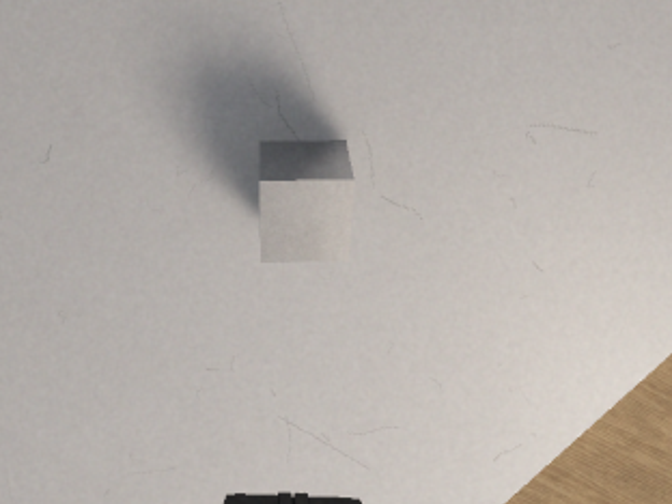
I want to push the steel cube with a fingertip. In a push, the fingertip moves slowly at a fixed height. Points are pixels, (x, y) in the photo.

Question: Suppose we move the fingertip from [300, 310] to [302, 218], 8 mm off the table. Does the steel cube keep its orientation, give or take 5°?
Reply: Yes.
